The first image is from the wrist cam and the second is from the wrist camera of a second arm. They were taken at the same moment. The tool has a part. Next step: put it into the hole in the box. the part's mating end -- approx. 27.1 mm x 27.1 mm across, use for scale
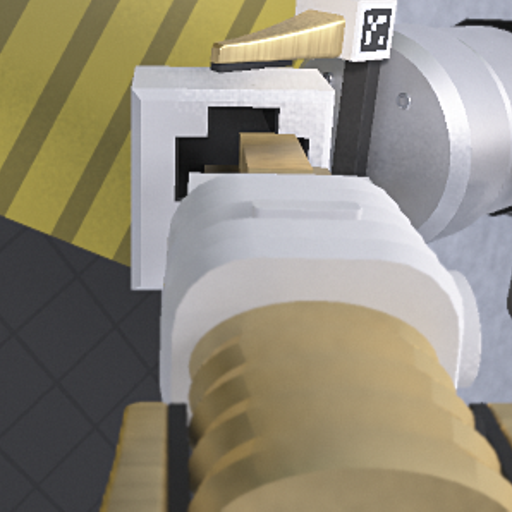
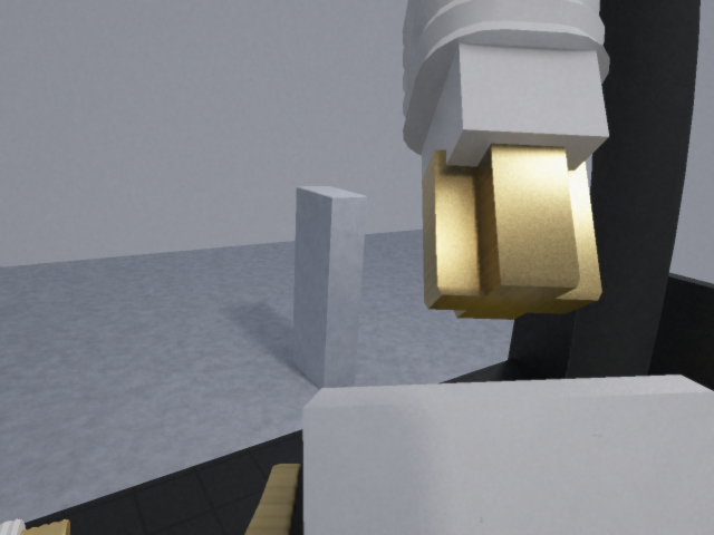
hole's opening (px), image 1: [241, 170]
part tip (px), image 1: [264, 190]
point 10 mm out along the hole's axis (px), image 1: [245, 186]
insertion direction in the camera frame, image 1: [-0.02, -0.28, 0.96]
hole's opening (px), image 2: [506, 382]
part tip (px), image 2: [508, 305]
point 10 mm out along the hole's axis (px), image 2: [499, 325]
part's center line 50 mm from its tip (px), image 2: [490, 66]
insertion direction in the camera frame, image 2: [0.04, 0.97, -0.26]
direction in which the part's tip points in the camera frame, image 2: [-0.02, 0.96, -0.29]
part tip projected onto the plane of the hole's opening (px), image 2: [517, 381]
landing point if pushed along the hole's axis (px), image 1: [257, 168]

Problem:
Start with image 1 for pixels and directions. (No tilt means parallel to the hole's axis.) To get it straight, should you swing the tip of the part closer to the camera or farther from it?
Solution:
closer

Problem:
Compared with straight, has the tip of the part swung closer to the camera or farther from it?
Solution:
farther

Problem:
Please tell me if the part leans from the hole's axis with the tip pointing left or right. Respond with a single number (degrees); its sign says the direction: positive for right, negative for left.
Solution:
0.8

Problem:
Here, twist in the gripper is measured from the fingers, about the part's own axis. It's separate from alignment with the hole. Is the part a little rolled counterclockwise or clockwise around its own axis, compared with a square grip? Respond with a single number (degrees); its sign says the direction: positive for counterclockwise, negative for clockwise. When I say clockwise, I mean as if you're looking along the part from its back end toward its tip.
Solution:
-0.1

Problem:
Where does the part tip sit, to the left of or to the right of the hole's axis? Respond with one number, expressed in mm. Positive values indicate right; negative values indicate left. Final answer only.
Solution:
4
